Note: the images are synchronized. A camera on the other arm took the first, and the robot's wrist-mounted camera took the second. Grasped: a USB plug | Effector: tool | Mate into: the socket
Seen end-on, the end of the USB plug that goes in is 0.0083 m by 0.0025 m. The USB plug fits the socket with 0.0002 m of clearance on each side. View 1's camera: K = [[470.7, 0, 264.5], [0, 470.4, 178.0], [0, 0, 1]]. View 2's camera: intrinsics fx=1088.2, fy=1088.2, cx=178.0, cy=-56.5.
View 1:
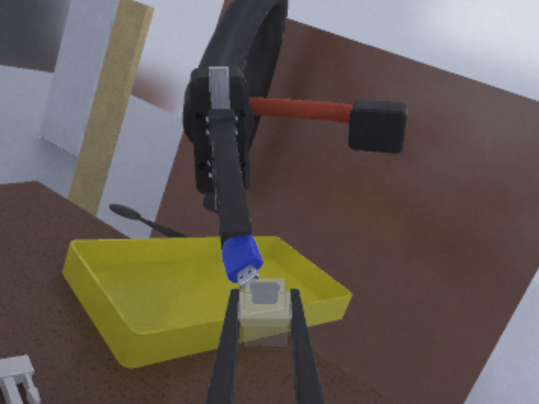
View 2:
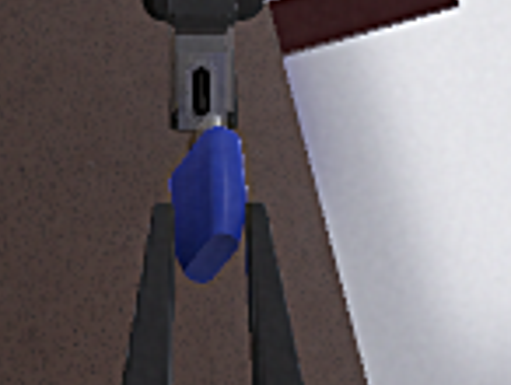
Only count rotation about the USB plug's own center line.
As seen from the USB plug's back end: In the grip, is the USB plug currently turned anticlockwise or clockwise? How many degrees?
clockwise, 32 degrees

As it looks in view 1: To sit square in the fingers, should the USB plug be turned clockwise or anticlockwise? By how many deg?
clockwise, 32 degrees
